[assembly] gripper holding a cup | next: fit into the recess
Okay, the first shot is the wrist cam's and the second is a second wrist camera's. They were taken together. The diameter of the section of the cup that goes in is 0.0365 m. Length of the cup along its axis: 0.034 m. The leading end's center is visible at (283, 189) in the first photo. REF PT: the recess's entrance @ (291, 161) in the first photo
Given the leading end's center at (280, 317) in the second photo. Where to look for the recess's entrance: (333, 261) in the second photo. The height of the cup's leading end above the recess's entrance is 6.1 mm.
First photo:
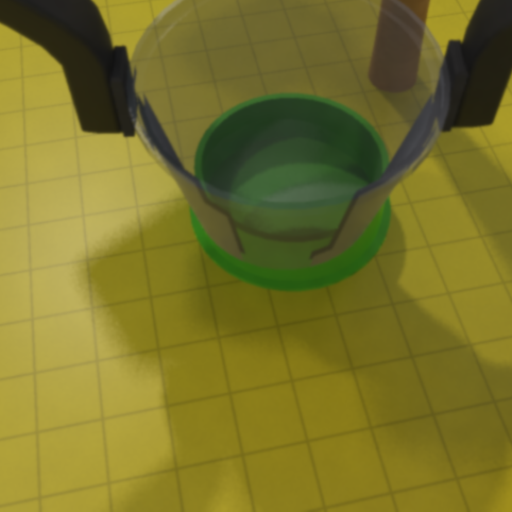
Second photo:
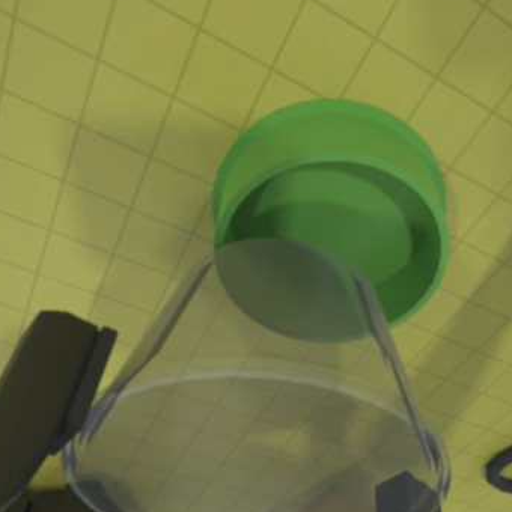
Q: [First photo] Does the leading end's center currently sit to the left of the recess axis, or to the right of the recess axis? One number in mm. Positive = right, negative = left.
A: -1

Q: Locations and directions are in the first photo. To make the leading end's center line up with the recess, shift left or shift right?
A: Right

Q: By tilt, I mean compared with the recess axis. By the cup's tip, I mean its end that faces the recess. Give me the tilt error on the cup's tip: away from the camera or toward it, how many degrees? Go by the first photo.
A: Away from the camera, 4°

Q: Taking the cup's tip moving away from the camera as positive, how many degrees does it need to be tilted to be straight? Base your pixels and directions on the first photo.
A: -4°

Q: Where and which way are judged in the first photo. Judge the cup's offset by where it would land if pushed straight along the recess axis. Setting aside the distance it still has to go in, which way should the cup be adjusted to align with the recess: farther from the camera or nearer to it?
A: Farther

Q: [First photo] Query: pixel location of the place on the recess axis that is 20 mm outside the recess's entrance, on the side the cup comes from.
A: (294, 95)

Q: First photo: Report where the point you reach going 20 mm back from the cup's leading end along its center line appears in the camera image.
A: (285, 126)

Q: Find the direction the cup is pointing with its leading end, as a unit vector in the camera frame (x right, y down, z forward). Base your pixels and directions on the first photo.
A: [0.01, 0.56, 0.83]

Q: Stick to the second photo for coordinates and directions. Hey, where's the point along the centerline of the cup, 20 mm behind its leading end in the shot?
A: (269, 409)

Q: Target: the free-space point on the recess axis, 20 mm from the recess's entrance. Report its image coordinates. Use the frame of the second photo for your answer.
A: (338, 339)

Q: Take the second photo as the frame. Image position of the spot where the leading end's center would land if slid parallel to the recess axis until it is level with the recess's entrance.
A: (281, 295)

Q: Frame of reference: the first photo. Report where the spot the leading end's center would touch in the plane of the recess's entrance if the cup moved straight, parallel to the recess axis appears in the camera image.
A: (283, 207)

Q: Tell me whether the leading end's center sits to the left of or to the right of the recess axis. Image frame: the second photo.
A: Left

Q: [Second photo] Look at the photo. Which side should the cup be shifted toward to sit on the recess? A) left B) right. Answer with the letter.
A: B
